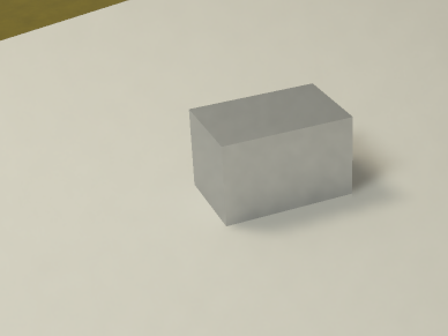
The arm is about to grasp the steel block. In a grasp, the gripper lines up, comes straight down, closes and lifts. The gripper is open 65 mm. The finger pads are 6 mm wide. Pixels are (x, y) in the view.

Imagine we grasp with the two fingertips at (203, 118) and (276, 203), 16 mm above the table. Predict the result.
It's held firmly, and lifts cleanly.
